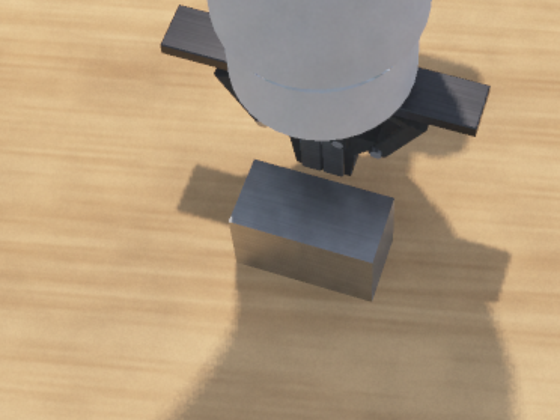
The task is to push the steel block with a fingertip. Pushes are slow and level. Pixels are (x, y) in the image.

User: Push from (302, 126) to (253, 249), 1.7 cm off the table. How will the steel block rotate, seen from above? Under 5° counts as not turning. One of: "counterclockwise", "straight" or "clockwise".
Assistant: counterclockwise
